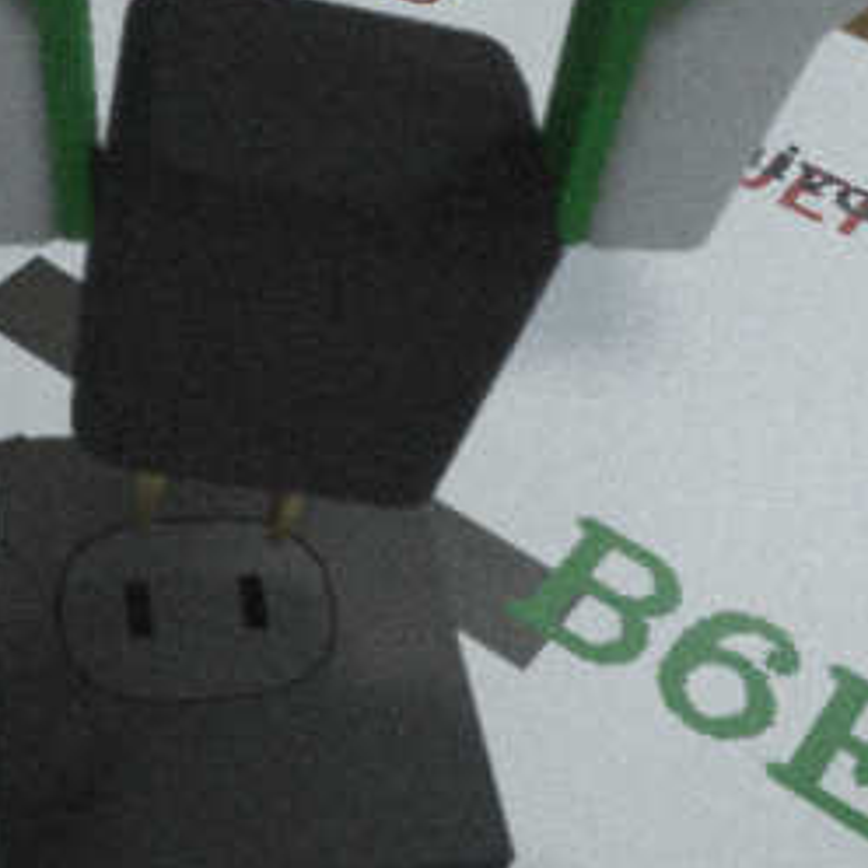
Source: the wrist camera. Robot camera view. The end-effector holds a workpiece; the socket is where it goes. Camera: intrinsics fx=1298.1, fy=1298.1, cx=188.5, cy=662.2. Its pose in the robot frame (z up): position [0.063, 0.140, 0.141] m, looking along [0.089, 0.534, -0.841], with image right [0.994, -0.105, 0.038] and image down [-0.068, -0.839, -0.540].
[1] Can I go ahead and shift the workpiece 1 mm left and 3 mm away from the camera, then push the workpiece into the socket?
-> Not yet. Swing the workpiece's top 9° left, pivoting on its tip. Roll it 7° counterclockwise, as seen from its top. Then make that move, and push it straight in.
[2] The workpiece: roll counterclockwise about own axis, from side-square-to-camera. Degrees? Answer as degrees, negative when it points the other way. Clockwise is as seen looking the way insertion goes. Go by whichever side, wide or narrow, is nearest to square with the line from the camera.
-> 14
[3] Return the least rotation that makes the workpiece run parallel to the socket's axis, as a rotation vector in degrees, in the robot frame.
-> [0, -9, 0]
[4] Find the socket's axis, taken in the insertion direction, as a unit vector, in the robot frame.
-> [0.00, 0.00, -1.00]
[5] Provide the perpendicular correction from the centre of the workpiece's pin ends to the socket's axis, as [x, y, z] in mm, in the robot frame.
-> [-0.1, 3.4, 0.0]
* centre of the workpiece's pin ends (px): (209, 513)
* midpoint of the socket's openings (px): (196, 605)
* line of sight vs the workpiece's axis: 42°
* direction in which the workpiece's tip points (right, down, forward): [-0.20, 0.54, 0.82]
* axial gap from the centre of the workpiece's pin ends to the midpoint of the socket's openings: 20 mm
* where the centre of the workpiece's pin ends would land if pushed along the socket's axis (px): (200, 630)
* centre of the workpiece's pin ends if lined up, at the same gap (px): (205, 486)
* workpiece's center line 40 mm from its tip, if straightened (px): (239, 148)
